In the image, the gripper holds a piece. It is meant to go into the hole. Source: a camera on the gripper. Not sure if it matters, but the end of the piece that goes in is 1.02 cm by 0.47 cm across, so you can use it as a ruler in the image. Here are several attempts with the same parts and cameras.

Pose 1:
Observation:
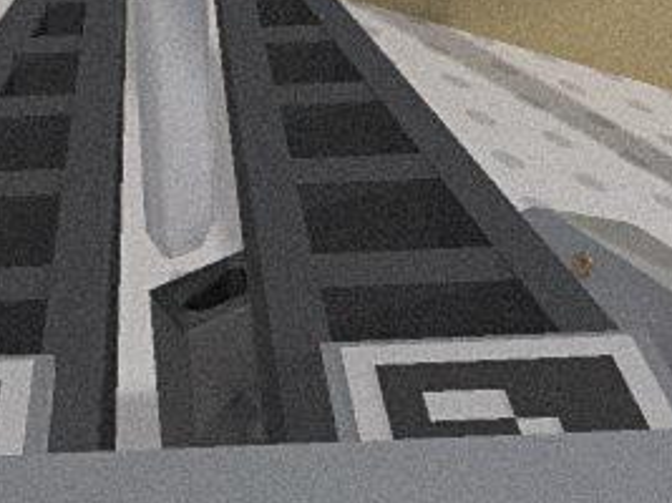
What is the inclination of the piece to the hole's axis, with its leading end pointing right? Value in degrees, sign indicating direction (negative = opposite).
-1
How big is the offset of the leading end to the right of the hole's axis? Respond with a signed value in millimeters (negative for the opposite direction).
-4.3
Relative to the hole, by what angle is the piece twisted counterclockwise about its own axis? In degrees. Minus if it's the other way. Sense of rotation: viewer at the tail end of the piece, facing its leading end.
0
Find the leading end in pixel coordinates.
(181, 248)
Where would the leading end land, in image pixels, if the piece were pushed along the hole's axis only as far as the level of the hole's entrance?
(186, 322)

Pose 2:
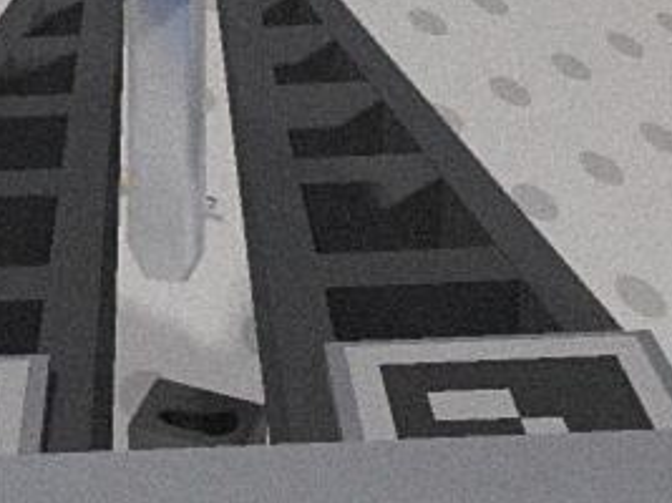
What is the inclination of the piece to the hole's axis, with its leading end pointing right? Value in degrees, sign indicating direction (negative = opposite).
-2
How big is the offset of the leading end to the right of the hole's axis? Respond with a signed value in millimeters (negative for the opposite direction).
-3.5
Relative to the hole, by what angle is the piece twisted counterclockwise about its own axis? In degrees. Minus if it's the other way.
5
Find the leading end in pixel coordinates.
(166, 276)
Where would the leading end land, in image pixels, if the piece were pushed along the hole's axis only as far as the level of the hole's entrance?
(171, 430)

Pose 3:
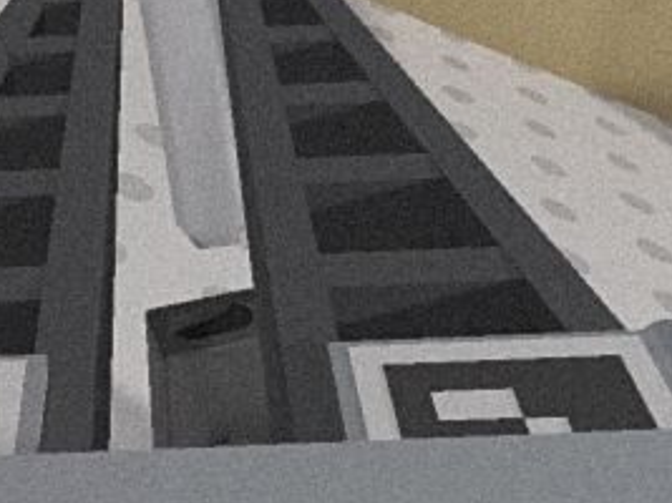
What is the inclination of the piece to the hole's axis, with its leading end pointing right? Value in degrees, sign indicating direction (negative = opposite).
5
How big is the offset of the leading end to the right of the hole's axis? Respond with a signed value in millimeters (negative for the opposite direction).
1.1
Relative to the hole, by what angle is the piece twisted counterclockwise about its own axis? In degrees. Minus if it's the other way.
-14
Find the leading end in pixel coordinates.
(216, 240)
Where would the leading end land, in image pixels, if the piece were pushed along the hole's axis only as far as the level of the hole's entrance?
(219, 312)

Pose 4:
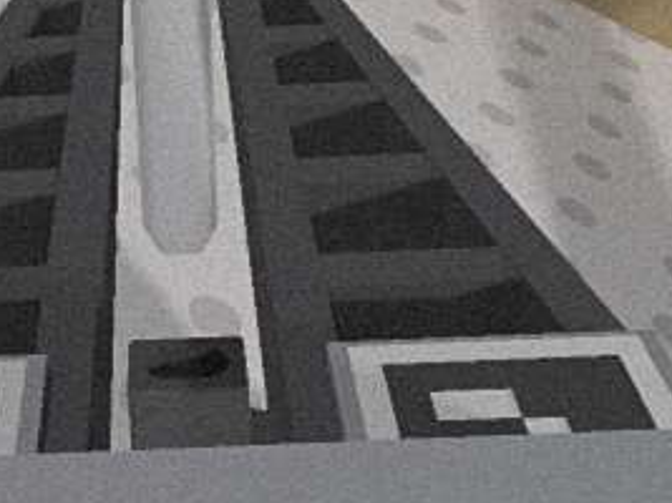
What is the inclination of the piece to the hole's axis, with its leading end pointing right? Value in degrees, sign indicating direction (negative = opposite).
0
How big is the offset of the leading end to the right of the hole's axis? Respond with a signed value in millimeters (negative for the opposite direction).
0.0
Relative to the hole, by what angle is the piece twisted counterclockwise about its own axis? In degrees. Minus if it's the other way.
0
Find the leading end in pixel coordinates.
(181, 248)
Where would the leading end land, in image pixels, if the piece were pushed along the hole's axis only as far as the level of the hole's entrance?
(187, 362)

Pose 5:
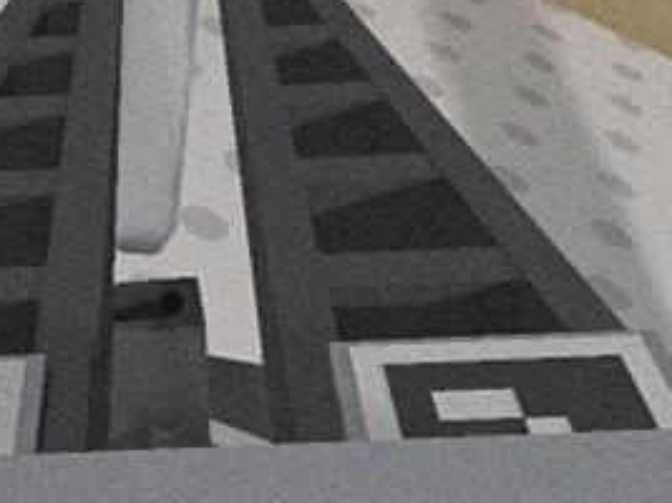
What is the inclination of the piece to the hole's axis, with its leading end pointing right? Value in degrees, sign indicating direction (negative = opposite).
-7
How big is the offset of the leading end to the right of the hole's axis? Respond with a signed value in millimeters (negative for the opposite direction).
0.3
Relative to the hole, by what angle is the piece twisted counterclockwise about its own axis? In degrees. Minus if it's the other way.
-5
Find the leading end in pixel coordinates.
(138, 248)
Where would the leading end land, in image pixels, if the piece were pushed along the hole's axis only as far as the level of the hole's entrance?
(140, 283)

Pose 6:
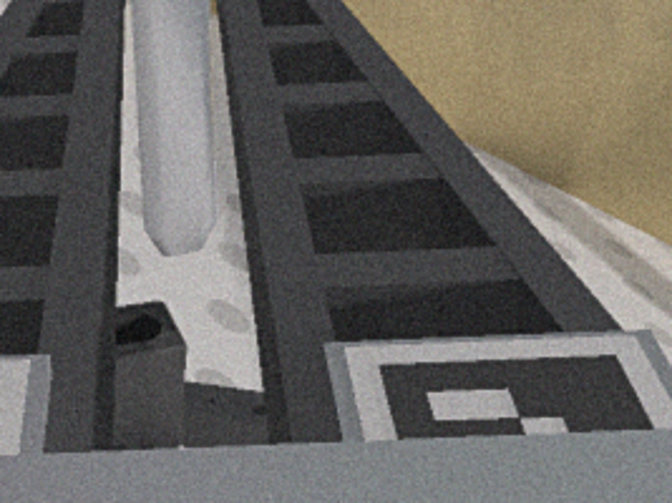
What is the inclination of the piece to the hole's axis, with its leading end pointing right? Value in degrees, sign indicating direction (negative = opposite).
6
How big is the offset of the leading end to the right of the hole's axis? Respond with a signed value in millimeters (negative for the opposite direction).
7.7
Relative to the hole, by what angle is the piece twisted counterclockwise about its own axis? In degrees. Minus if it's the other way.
-1
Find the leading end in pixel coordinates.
(181, 248)
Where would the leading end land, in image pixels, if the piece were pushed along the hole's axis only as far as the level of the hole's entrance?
(174, 341)

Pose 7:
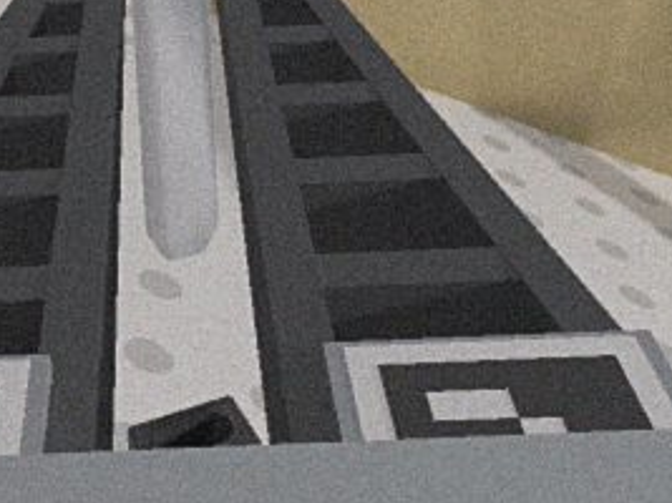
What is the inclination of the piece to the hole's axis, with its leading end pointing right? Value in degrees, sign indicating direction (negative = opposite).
0
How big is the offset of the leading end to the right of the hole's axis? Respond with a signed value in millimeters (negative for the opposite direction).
0.0
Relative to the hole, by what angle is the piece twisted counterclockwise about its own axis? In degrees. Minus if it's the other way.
0
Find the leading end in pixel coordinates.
(184, 251)
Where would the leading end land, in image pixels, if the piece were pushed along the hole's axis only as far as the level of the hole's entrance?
(193, 434)

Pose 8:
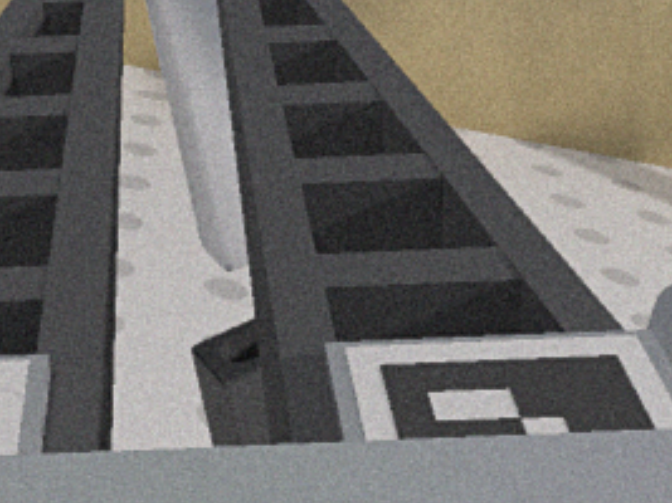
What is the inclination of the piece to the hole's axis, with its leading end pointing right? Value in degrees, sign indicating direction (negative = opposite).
0
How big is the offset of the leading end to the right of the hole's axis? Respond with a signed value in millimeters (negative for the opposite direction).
-0.1
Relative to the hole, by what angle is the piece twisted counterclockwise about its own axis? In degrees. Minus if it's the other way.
0
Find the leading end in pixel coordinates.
(243, 260)
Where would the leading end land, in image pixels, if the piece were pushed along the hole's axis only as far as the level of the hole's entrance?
(260, 339)
